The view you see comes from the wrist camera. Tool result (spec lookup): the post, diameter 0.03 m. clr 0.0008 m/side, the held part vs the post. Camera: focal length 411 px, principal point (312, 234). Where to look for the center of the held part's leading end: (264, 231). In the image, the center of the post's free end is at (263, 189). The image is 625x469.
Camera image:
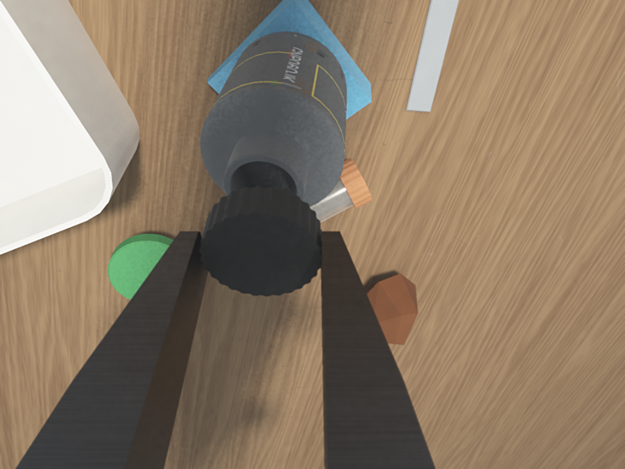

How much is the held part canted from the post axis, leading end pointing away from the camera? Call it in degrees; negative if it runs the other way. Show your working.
If it were straight, the held part would be seen about 45° from end-on
It's seen about 44° from end-on
Its rear end leans 45 - 44 = 1° toward the camera, so its leading end points away from the camera
Final answer: 1
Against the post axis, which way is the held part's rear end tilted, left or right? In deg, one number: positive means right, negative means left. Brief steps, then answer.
Leading end at (264, 231)
10 mm back along its center line: (261, 254)
If it were straight, that would be at (259, 254)
The difference has a component of 2.5 px right
At about 3.29 px/mm, that's 2.5 / 3.29 = 0.8 mm
Its rear end leans asin(0.8 / 10) = 5° that way, so its leading end points left
Final answer: 5
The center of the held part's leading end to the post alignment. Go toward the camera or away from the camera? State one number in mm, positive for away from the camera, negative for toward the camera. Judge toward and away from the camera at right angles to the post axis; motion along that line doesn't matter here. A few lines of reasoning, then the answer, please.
Leading end at (264, 231), post at (263, 189)
Gap along the axis ≈ 22.1 mm
Pushed straight on, it lands at (274, 190)
Its miss has a component of 2.6 px toward the camera
Scale that way ≈ 2.15 px/mm
Offset = 2.6 / 2.15 = 1.2 mm
Final answer: 1.2
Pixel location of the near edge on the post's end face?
(271, 157)
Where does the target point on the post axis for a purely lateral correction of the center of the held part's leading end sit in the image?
(252, 231)
